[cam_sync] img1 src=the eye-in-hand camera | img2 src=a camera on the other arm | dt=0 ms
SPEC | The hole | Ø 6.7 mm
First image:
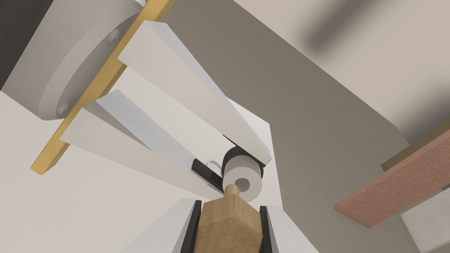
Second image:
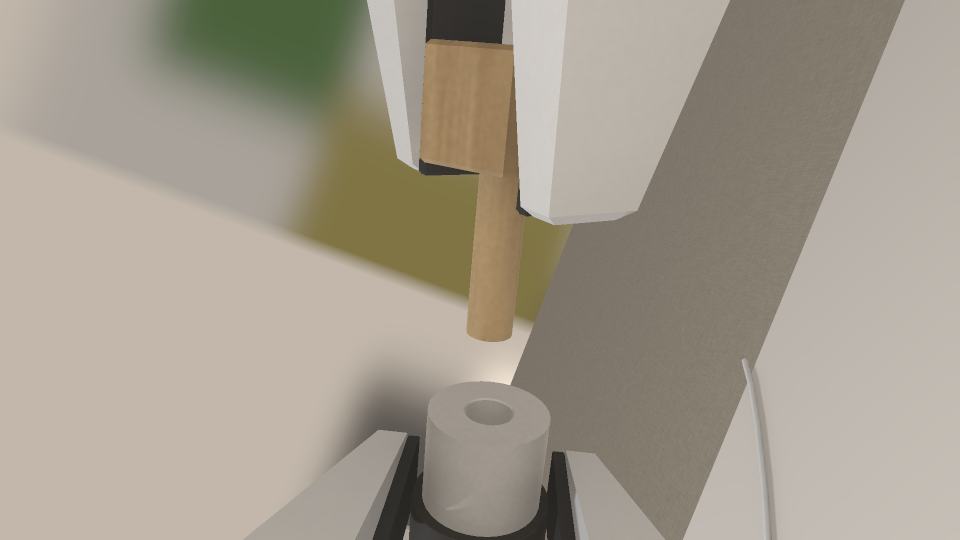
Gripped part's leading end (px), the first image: (231, 190)
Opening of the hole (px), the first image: (242, 185)
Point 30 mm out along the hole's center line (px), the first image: (241, 225)
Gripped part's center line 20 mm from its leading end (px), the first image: (229, 220)
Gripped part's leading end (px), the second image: (489, 332)
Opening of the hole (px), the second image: (489, 411)
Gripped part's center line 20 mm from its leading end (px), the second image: (504, 168)
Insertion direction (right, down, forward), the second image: [-0.08, 0.94, 0.32]
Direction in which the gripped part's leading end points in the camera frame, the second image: [-0.08, 0.94, 0.32]
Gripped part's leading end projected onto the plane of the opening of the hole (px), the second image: (479, 434)
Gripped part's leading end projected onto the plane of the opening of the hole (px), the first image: (233, 175)
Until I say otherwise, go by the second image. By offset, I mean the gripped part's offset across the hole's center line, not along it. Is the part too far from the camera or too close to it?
Too close to the camera, by 6.0 mm.
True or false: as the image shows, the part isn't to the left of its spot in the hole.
False
